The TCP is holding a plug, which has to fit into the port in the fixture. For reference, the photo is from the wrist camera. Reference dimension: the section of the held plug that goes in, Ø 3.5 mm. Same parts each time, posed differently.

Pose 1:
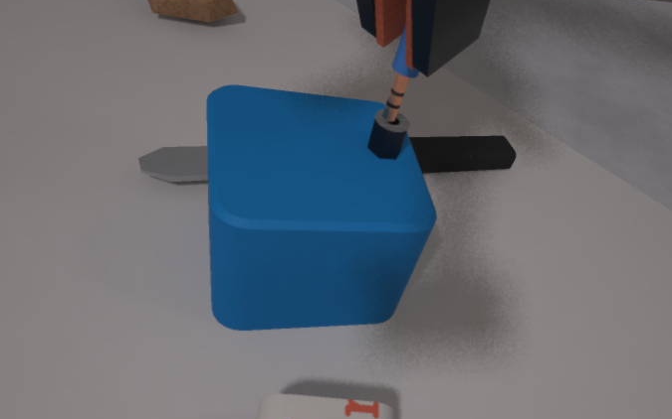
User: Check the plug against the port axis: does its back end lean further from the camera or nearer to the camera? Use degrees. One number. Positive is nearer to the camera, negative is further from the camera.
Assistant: -2

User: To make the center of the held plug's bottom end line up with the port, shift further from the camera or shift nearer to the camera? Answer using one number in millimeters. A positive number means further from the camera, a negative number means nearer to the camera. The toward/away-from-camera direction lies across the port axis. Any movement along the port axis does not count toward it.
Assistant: 3

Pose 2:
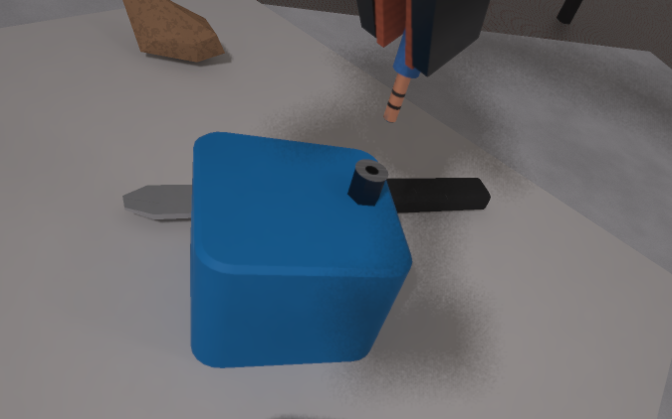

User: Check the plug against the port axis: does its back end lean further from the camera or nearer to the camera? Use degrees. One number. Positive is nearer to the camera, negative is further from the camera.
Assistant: 0

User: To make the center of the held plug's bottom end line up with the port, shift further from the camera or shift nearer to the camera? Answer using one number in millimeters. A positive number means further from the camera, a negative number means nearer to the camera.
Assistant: 0

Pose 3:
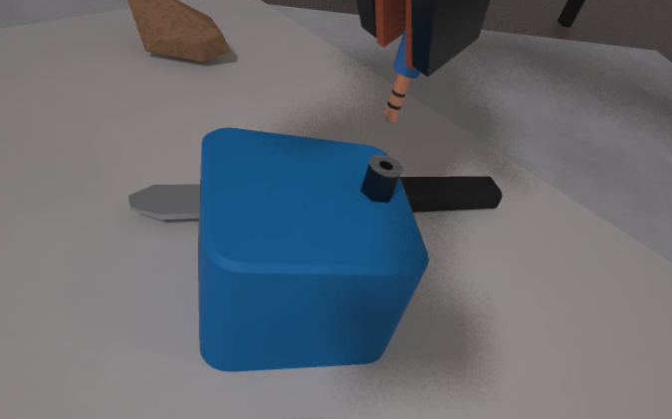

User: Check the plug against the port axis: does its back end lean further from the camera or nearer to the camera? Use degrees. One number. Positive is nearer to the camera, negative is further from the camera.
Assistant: 0

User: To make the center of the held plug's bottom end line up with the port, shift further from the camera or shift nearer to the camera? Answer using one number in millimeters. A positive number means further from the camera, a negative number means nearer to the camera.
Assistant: -3

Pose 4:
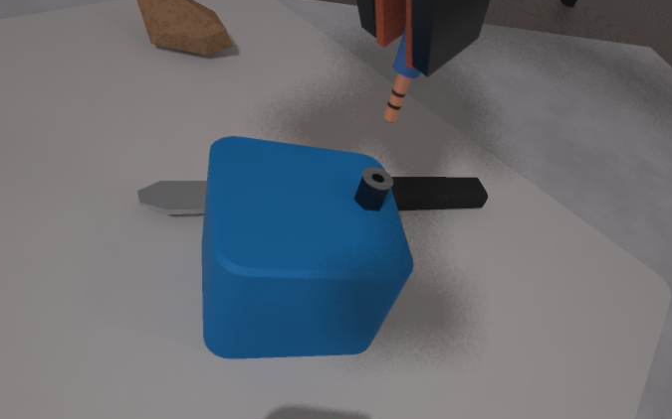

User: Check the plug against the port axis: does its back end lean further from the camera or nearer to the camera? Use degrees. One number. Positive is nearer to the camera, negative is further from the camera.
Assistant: -2

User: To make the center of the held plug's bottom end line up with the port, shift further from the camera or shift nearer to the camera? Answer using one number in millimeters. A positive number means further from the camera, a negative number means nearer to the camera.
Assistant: 6

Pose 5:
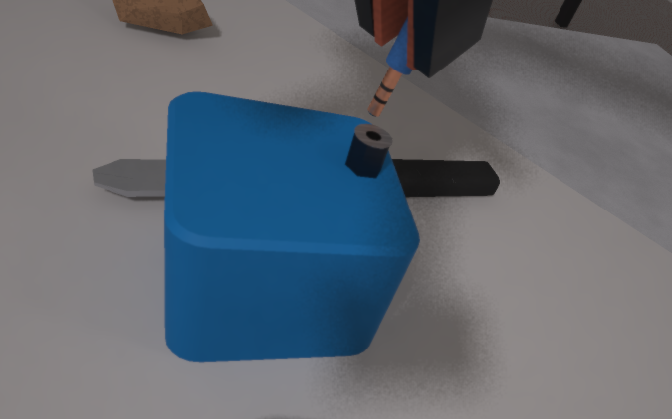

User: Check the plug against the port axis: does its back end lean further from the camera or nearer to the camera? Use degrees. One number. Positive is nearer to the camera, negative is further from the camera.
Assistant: -3

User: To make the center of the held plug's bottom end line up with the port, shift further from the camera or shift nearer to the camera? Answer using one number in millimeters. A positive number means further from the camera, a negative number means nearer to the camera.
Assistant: -9

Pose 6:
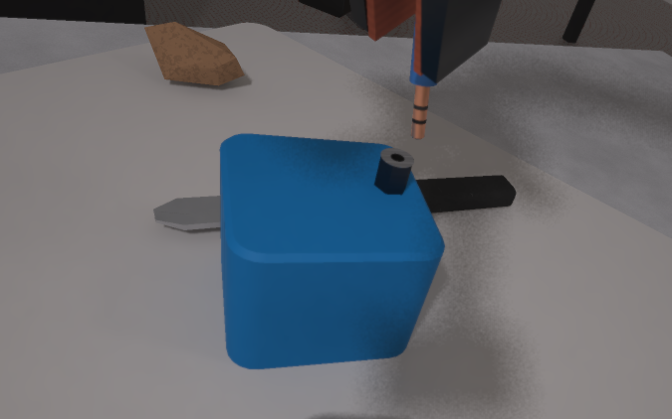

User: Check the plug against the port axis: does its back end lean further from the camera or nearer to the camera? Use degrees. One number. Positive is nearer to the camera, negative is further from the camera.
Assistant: -5

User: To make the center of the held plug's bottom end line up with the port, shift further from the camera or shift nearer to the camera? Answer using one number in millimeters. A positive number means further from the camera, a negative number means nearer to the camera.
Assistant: 7

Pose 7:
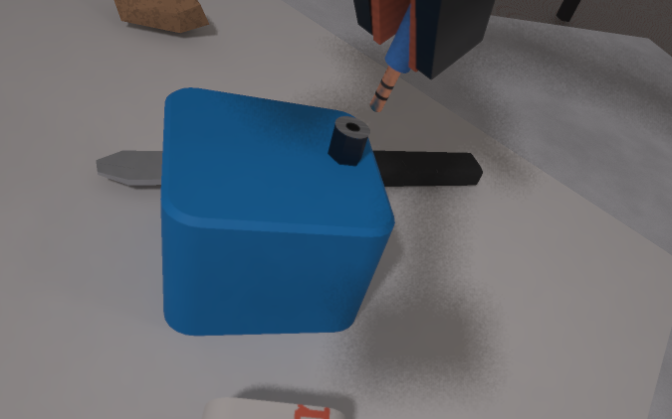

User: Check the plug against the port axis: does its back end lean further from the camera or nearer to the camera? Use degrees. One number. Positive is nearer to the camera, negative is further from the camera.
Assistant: 4

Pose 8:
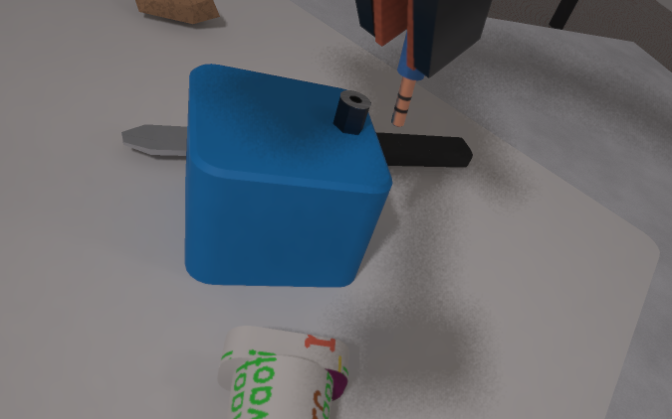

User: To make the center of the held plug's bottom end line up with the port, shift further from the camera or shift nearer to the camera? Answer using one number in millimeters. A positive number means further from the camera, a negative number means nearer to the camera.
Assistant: 26
